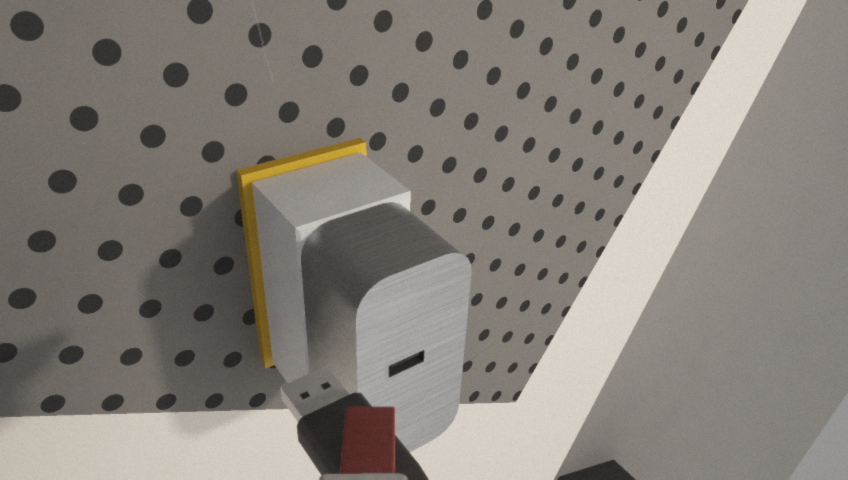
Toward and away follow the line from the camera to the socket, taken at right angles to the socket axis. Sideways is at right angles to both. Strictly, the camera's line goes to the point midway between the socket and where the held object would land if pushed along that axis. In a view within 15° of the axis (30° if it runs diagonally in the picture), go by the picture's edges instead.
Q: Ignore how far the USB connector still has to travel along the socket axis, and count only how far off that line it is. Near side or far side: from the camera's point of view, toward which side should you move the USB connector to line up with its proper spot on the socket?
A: Far side
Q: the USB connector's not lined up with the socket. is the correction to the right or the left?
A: to the right
